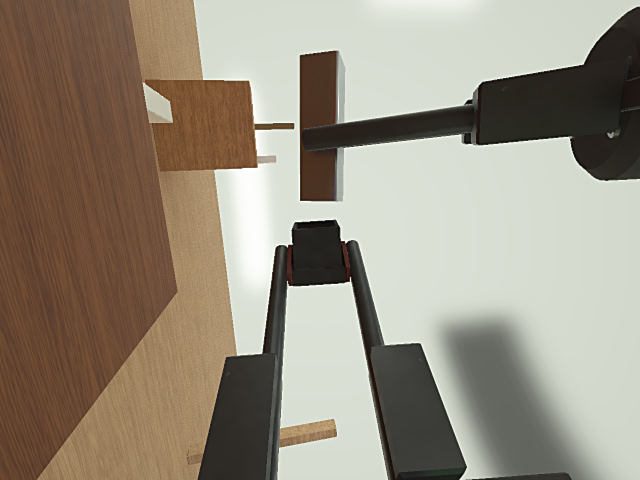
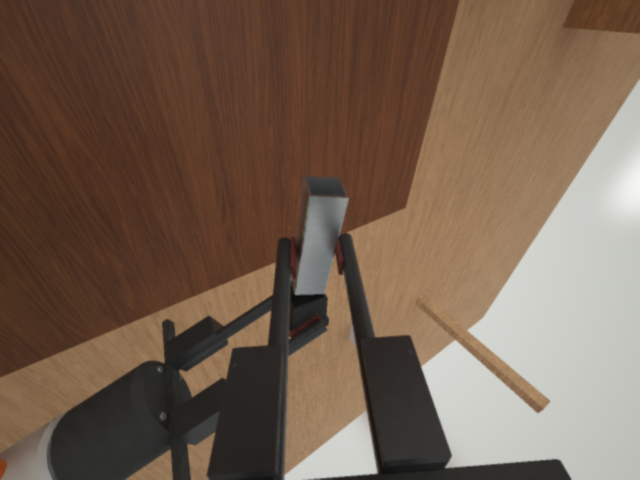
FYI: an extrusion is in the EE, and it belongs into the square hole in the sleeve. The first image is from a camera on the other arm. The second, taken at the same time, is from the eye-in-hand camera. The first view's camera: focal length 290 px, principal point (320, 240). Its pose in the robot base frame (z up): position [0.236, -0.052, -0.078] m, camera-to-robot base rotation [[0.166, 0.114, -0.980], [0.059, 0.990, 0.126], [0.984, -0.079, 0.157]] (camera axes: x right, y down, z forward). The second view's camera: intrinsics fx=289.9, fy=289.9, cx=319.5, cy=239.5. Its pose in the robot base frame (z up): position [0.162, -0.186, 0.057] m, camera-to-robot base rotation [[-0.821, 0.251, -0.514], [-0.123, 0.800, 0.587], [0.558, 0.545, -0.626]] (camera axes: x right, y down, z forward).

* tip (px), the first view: (322, 201)
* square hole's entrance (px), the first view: (315, 224)
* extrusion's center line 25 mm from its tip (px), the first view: (322, 153)
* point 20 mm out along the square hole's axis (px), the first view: (313, 187)
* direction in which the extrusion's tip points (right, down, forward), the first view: [-0.01, 0.99, 0.12]
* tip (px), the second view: (307, 282)
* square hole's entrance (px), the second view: (303, 290)
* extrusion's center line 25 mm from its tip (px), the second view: (312, 254)
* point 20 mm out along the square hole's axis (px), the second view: (303, 269)
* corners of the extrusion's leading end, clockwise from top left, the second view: (290, 271), (320, 270), (325, 293), (293, 294)
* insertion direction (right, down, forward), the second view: [-0.03, 0.78, 0.62]
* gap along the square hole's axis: 1.23 cm
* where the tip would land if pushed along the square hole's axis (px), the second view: (307, 294)
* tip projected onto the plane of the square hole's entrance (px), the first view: (323, 223)
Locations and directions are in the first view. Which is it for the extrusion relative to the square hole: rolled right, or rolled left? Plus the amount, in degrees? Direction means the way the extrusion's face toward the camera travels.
left, 16°
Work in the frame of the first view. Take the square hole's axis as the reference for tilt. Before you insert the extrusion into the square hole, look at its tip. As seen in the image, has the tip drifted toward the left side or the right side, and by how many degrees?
The left side, 4 degrees
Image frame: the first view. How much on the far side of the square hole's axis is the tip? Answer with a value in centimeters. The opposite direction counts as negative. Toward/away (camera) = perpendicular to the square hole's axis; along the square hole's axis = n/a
0.11
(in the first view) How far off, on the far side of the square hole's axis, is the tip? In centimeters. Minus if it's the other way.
0.11
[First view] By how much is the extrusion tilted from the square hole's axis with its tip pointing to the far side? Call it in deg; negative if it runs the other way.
-6
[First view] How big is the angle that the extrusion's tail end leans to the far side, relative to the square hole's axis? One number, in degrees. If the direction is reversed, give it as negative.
6
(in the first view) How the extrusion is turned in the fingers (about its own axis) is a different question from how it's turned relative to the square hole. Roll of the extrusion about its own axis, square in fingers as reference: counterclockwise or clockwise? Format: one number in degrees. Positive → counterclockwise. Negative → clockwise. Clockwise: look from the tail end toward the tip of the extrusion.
6
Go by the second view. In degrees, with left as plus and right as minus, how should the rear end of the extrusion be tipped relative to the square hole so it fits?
+7°
